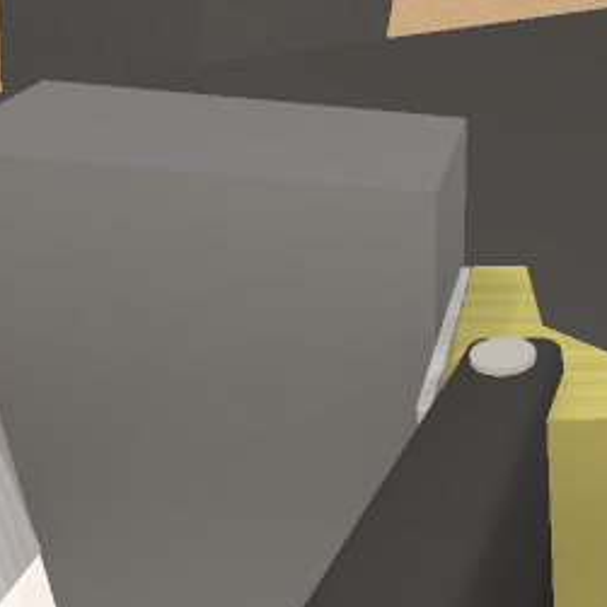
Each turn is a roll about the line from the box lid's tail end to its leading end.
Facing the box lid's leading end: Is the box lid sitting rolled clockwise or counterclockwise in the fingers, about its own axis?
counterclockwise
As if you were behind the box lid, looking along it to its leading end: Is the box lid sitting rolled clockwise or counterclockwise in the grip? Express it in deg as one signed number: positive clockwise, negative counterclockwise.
+6
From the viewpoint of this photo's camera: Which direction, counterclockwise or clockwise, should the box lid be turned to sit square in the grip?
counterclockwise
